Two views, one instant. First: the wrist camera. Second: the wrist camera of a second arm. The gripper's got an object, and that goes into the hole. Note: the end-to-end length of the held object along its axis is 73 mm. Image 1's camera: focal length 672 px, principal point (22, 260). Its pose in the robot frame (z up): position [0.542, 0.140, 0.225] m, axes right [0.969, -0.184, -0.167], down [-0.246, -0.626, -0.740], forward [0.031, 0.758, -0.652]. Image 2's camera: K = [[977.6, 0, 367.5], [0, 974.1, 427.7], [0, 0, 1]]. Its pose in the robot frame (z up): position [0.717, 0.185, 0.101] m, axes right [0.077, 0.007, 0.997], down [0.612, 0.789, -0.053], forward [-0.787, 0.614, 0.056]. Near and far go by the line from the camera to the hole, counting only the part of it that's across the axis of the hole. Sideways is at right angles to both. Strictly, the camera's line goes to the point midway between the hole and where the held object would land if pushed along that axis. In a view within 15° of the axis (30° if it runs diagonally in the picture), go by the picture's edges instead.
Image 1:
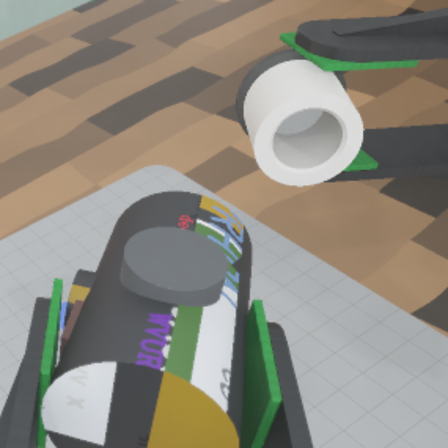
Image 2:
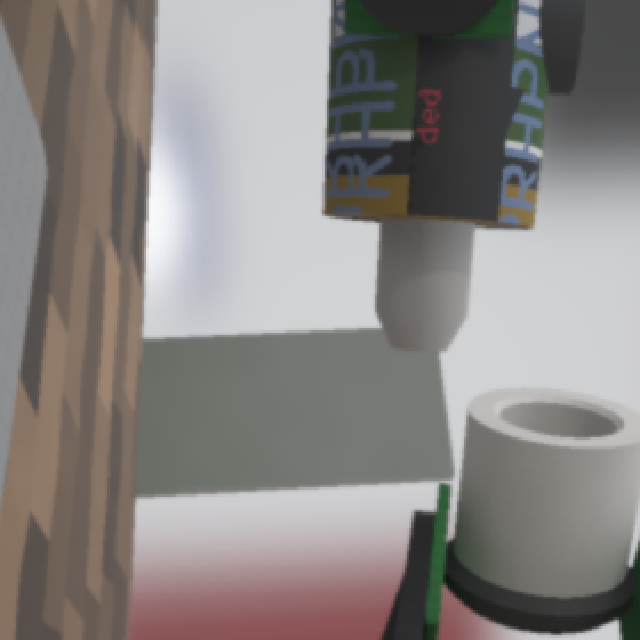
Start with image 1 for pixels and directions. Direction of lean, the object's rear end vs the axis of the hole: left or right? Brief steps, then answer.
Leading end at (190, 206)
50 mm back along its center line: (158, 341)
If it were straight, that would be at (205, 345)
The difference has a component of 44.7 px left
At about 5.23 px/mm, that's 44.7 / 5.23 = 8.5 mm
Its rear end leans asin(8.5 / 50) = 10° that way, so its leading end points right
Answer: Left
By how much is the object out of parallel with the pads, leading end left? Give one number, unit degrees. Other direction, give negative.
-10
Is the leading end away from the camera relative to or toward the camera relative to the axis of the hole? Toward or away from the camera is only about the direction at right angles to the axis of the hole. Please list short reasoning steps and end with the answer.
Image 1: leading end at (190, 206), hole at (307, 141)
Image 2: leading end at (418, 349), hole at (558, 415)
Let g be the gap along the axis, d the offset away from image 1's camera, and s the offset to the right in image 1
s ≈ -29.5 mm
In image 1 it looks 3.3 mm out along the axis: 0.5 g + 0.85 d + 0.15 s = 3.3
In image 2 it looks 7.3 mm out along the axis: 0.95 g - 0.16 d - 0.26 s = 7.3
Solving: g = 1.0 mm, d = 8.5 mm
Answer: Away
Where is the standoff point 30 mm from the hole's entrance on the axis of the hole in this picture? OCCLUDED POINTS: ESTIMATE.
(338, 211)
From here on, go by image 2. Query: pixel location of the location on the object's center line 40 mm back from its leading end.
(438, 79)
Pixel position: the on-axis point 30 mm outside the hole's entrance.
(591, 180)
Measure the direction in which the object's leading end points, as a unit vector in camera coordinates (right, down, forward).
[-0.07, 0.98, 0.16]
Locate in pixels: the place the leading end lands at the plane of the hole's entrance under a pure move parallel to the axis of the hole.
(417, 354)
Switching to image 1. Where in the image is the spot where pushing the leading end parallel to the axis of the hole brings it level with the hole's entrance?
(189, 204)
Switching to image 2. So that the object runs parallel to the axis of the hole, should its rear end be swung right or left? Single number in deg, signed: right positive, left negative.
1
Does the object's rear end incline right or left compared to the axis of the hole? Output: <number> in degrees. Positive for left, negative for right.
1
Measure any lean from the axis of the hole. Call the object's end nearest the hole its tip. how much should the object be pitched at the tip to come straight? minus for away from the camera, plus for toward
-10°
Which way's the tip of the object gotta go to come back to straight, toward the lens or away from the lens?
Away
